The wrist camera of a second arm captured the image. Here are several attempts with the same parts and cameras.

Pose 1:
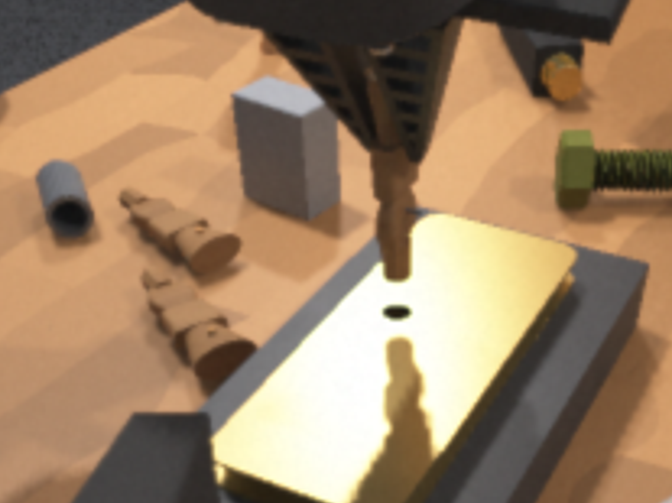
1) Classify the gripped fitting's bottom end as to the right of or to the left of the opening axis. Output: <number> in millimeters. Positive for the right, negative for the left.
0.0
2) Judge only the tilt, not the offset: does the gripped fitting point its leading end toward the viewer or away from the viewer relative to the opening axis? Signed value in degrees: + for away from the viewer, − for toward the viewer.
0
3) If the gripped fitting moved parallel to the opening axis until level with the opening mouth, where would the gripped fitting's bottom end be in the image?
(396,312)

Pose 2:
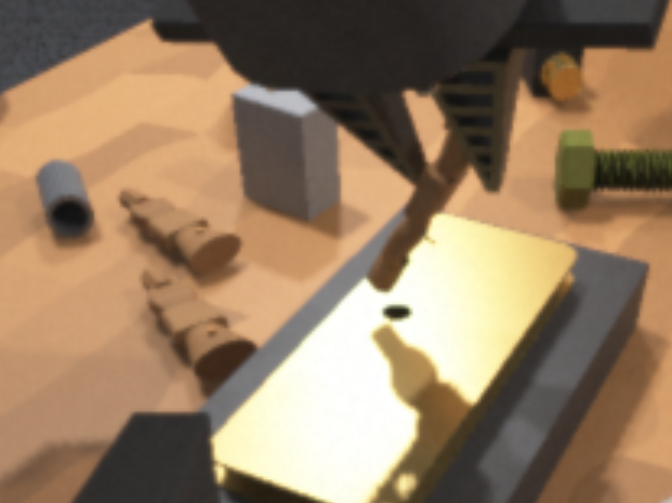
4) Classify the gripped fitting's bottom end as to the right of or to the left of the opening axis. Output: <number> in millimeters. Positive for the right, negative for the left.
-4.7
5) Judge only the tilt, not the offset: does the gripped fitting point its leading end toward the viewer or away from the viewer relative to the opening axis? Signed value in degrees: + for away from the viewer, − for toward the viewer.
4
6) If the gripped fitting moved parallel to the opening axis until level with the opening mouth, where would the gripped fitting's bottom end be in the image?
(379,309)

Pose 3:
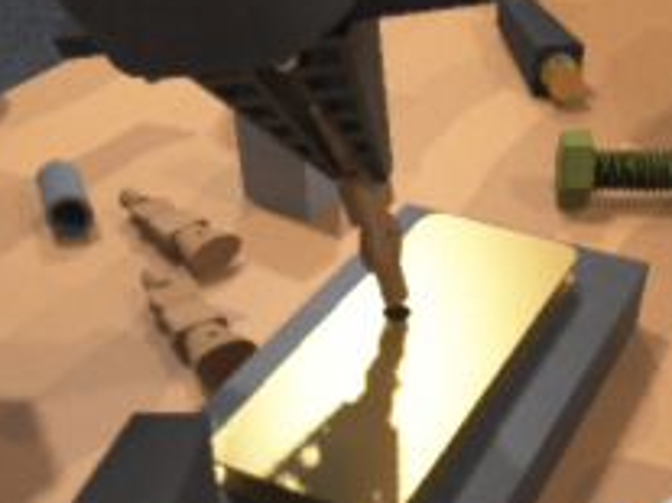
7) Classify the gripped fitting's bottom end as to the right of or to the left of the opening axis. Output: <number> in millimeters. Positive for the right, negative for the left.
-0.1
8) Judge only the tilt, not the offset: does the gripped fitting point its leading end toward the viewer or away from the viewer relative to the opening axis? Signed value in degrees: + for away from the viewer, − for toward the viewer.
-6
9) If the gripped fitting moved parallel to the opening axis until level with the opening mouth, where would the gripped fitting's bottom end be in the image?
(396,312)

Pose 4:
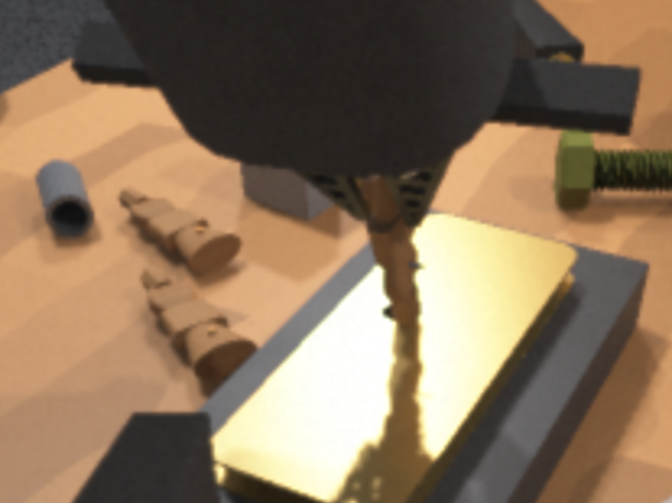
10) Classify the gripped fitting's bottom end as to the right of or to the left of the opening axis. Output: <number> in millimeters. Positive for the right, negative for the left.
3.0
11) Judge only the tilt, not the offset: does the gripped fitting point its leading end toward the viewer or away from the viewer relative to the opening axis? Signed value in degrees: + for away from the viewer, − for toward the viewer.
14
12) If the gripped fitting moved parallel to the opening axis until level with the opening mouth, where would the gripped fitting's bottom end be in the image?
(407,319)

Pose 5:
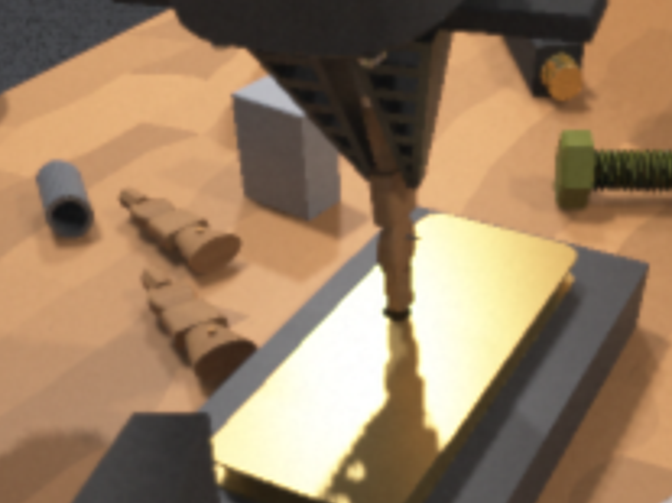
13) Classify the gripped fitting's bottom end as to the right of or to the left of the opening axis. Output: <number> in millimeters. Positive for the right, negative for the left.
0.8
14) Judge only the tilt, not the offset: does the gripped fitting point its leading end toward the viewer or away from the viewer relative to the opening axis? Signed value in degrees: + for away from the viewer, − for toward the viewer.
-6
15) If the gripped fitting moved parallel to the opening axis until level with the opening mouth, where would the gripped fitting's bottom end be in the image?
(399,314)

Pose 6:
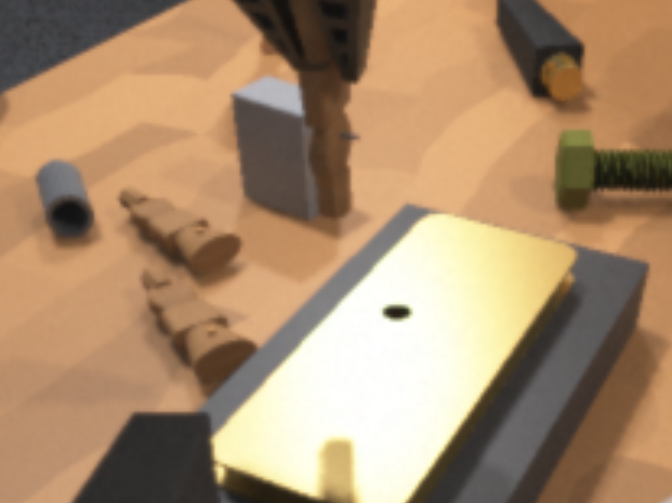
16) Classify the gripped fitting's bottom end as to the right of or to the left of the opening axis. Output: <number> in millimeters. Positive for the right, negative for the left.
-15.2
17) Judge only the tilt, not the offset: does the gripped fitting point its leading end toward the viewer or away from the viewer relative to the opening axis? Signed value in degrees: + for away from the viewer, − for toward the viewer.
5
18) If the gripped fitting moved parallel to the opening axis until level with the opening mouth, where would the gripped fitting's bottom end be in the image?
(341,330)

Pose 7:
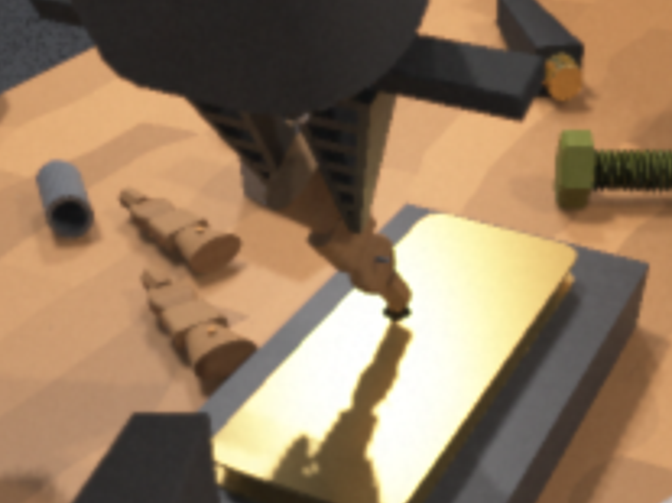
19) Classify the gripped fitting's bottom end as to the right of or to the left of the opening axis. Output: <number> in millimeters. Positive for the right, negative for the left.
1.1
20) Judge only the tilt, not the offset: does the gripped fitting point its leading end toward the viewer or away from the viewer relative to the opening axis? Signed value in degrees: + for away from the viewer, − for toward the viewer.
22
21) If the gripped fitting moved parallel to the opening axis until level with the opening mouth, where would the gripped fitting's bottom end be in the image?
(400,313)
